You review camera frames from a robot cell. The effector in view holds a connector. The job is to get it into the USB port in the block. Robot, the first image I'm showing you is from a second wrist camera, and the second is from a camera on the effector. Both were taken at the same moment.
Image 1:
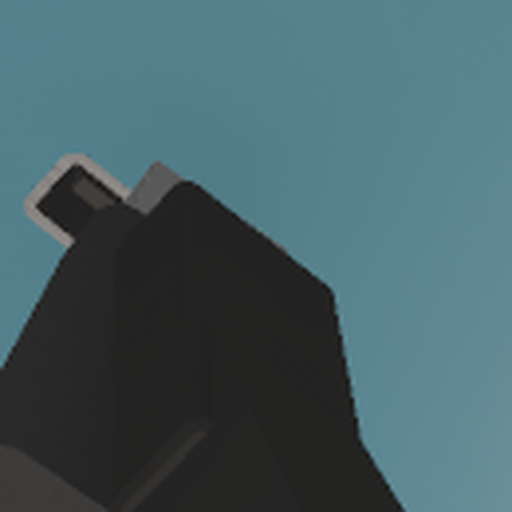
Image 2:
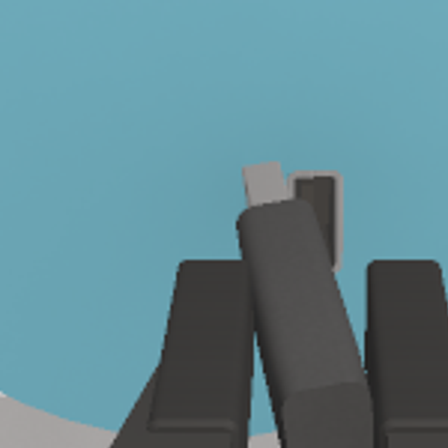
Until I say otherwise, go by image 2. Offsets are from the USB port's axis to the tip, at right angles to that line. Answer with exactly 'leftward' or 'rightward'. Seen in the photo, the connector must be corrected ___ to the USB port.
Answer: rightward
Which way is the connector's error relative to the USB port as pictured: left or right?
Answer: Left
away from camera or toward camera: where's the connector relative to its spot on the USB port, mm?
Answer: toward camera, 4.3 mm
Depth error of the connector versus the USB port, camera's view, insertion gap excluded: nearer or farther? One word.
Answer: nearer
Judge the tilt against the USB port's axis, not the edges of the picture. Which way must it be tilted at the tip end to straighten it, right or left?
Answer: right
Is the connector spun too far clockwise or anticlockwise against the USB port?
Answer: anticlockwise
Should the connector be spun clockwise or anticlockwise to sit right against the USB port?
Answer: clockwise
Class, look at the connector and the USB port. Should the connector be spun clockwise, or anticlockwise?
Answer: clockwise
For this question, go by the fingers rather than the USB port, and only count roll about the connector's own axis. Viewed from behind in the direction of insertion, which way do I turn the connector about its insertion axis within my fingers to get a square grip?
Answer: Clockwise
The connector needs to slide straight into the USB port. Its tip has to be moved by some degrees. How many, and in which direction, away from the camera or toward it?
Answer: 6 degrees, away from the camera.
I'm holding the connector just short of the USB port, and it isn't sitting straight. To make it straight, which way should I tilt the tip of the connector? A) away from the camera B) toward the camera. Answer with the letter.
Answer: A
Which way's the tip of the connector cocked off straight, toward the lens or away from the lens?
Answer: Toward
